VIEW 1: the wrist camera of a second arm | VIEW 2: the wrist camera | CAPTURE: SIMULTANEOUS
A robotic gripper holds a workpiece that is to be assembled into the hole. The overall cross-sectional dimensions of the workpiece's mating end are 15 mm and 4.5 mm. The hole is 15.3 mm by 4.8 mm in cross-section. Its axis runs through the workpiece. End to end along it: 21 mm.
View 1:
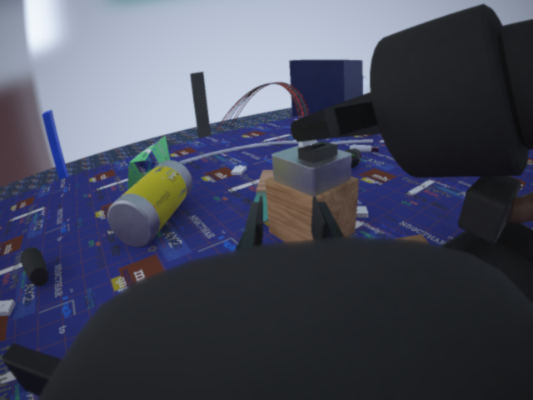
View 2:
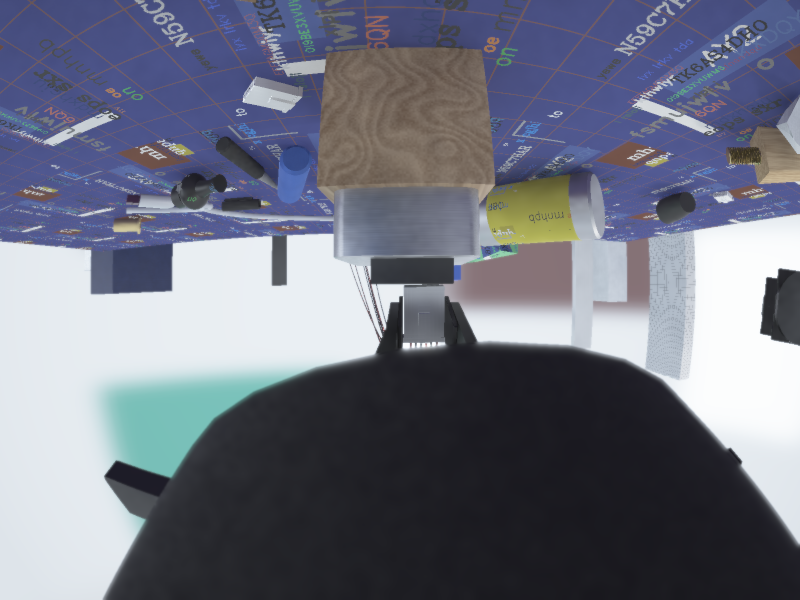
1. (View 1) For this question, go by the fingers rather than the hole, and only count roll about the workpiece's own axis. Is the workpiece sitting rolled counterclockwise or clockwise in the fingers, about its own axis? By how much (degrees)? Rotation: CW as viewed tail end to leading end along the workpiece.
0 deg
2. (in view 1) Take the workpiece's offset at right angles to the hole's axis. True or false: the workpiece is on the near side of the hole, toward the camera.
False
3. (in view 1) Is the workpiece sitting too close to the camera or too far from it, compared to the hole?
Too far
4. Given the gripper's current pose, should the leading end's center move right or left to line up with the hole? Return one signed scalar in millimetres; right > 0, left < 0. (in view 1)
7.8
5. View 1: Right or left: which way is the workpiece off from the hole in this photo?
It's off to the left.
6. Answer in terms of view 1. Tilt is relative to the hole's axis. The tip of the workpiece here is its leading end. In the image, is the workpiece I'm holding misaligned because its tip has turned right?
Yes
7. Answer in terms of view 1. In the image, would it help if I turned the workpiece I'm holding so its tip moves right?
No
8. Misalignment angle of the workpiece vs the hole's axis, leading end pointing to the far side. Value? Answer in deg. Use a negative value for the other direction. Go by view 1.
-6
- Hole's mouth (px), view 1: (318, 146)
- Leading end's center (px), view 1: (308, 145)
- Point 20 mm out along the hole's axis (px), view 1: (317, 120)
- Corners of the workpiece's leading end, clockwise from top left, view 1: (299, 147), (312, 143), (316, 143), (302, 147)
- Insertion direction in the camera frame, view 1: [0.07, 0.89, 0.45]
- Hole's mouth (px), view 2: (412, 284)
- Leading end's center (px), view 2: (423, 285)
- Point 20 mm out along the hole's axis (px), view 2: (412, 340)
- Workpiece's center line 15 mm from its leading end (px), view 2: (423, 324)
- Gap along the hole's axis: 0.4 mm
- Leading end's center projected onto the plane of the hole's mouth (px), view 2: (423, 284)
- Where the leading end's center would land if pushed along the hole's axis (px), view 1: (308, 145)
